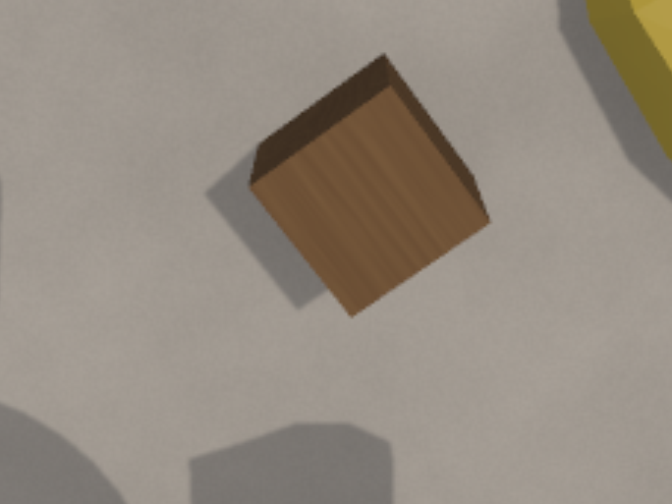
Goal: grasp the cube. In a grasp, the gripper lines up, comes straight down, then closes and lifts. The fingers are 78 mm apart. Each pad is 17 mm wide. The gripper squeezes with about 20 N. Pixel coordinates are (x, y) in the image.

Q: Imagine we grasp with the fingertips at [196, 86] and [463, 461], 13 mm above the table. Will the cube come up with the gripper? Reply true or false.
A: true
